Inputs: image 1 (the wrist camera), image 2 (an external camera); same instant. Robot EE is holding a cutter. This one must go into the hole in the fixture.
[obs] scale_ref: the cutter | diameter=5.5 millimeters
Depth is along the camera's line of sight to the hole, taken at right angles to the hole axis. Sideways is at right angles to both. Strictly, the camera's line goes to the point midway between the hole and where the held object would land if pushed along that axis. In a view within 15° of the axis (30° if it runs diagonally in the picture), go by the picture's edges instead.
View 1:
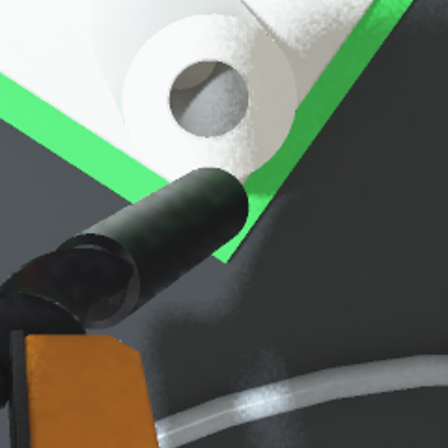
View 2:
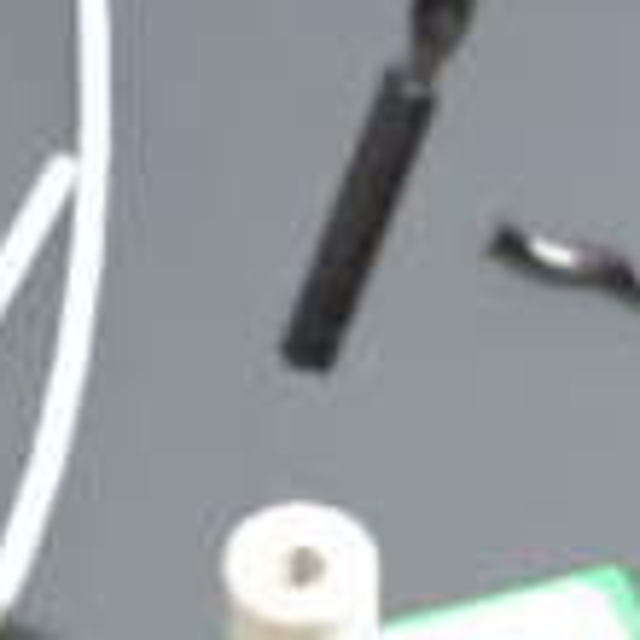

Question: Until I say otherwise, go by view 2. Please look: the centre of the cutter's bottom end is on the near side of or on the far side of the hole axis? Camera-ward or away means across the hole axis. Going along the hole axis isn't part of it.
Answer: far side
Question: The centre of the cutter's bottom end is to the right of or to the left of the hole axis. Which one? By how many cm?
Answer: 0.1 cm right
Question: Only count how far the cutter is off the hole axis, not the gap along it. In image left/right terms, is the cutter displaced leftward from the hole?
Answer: No
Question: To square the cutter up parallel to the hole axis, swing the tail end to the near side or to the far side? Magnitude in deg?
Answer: 11.8° to the near side
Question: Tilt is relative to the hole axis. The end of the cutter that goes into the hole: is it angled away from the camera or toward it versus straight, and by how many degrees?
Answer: Toward the camera, 11.8°
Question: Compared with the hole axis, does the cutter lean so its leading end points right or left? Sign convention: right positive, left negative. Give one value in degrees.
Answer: -18.4
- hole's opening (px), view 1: (209, 99)
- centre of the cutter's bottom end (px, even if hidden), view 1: (211, 204)
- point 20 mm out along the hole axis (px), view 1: (248, 163)
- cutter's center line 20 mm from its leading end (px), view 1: (142, 249)
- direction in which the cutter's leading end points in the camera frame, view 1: [0.35, -0.04, 0.94]
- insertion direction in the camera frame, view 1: [0.00, -0.17, 0.99]
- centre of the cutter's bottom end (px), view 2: (305, 361)
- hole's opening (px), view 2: (300, 564)
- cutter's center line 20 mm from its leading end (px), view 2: (373, 185)
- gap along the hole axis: 2.4 cm
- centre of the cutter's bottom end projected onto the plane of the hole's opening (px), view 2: (306, 535)
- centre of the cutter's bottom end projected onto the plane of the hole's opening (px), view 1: (168, 121)
